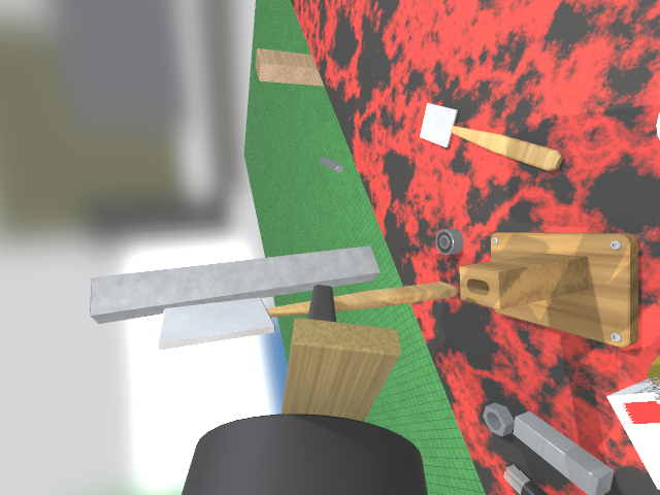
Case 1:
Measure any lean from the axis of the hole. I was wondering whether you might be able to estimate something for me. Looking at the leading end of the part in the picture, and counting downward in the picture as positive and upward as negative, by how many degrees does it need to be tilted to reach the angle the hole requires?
-2°
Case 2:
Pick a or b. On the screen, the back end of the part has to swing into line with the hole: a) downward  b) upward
a
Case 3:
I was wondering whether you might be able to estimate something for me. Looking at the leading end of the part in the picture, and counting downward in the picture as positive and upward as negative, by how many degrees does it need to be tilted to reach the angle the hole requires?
-2°
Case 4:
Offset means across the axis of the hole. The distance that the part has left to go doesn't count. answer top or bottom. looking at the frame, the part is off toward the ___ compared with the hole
top
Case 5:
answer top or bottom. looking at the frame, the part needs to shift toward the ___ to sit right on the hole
bottom
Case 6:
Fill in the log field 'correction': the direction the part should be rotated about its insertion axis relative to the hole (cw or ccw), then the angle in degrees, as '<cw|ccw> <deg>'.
ccw 10
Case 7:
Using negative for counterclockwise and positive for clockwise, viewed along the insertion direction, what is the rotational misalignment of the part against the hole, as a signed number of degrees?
+10°
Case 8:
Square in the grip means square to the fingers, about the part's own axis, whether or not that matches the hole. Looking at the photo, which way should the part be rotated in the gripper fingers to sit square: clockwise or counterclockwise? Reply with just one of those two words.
clockwise
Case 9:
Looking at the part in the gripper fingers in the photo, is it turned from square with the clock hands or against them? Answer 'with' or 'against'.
against
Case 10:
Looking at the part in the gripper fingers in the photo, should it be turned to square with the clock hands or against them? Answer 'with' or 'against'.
with
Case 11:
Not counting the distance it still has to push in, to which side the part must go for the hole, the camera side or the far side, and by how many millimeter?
To the camera side, 5.7 mm.
